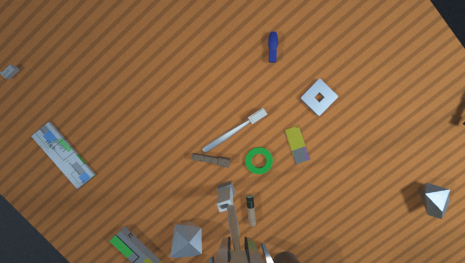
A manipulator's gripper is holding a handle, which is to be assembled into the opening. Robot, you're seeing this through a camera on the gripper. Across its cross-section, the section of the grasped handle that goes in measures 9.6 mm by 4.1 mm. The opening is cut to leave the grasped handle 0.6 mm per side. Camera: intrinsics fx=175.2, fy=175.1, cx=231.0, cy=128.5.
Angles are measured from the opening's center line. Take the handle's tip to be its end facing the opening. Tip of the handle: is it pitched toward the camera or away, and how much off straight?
Away, 6°
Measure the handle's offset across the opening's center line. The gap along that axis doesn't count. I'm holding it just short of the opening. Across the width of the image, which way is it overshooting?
To the right.
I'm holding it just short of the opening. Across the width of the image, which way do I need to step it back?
To the left.
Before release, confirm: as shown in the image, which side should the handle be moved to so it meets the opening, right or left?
Left
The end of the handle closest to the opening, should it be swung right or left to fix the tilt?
It should be swung right.
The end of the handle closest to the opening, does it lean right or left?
It leans left.
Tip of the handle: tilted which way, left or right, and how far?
4° to the left
